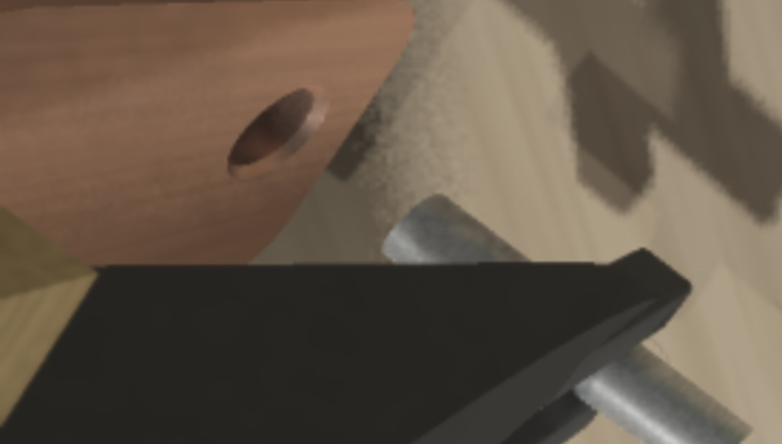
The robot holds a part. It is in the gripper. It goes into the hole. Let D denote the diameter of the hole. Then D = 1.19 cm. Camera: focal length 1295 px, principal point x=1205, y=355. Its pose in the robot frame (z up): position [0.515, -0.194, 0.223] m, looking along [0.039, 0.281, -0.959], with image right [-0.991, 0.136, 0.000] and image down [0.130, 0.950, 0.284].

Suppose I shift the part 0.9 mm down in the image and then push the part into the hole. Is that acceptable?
Yes. It's already straight, so go ahead.

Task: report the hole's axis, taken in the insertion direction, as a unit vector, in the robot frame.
[0.66, -0.75, 0.00]

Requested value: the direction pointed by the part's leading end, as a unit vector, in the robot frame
[0.65, -0.76, 0.03]

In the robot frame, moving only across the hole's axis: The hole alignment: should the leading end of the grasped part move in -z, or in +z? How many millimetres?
0.9 mm +z
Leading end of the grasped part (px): x=413, y=223
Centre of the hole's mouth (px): x=279, y=132
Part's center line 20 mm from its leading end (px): x=556, y=329
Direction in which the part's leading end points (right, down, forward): [-0.74, -0.63, -0.22]
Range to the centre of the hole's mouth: 18.8 cm
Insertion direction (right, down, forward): [-0.76, -0.63, -0.19]
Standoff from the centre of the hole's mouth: 17.1 mm
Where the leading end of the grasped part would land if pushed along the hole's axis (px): x=286, y=128
